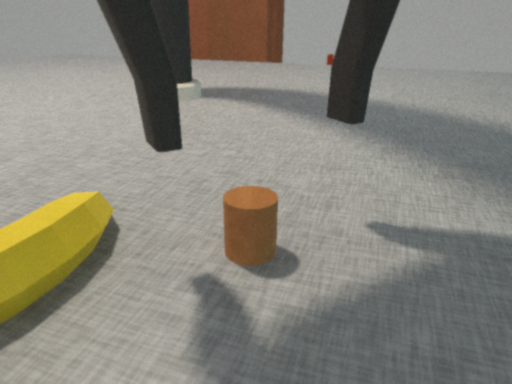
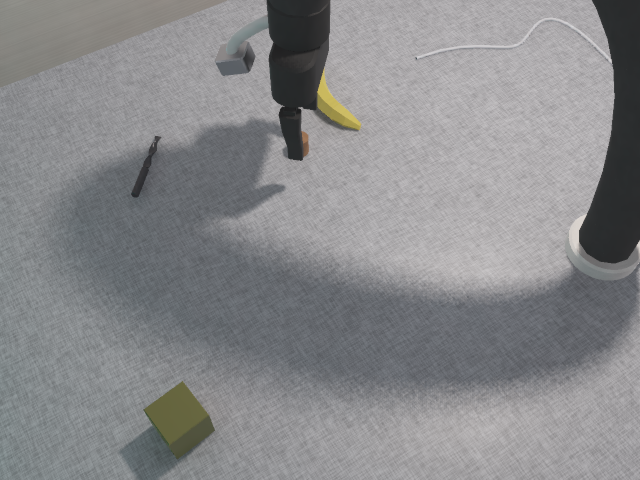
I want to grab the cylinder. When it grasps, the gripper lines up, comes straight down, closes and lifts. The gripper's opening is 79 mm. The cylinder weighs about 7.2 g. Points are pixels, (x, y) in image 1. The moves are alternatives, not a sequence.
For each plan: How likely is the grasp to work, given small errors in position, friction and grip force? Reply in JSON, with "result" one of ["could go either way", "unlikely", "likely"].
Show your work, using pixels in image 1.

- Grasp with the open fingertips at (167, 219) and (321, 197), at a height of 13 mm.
Way in: clear.
The fingers overlap it by 15 mm from their tips.
They only catch its edge, so the first finger pushes it aside.
Answer: {"result": "unlikely"}

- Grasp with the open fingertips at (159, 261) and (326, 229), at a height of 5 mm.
Way in: clear.
The fingers overlap it by 23 mm from their tips.
Width at the pads: 23 mm
Once gripped, the pads press on it head-on.
Weight: about 7.2 g
Center of mass: (250, 224), 2 mm horizontally from the middle of where it's gripped
The pads can hold that.
Answer: {"result": "likely"}

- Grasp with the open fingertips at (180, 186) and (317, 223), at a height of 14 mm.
Way in: clear.
The fingers overlap it by 13 mm from their tips.
They only catch its edge, so the first finger pushes it aside.
Answer: {"result": "unlikely"}

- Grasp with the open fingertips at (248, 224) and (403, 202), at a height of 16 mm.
Way in: a finger hits the cylinder at (223, 198).
Answer: {"result": "unlikely"}

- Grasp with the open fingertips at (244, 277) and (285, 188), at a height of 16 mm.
Way in: clear.
The fingers overlap it by 12 mm from their tips.
Width at the pads: 23 mm
Once gripped, the pads press on it about 5° from head-on.
Weight: about 7.2 g
Center of mass: (250, 224), 6 mm horizontally from the middle of where it's gripped
The pads can hold that.
Answer: {"result": "likely"}
